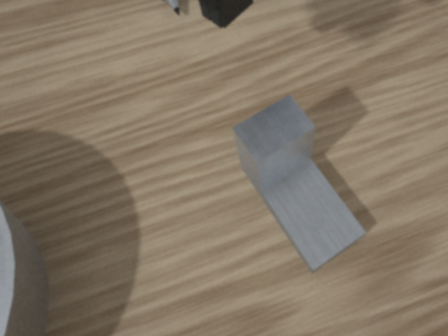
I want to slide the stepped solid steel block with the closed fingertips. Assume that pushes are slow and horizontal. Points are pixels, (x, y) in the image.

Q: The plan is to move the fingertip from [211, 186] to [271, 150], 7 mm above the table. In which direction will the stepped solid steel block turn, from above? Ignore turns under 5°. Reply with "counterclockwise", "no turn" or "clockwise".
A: clockwise
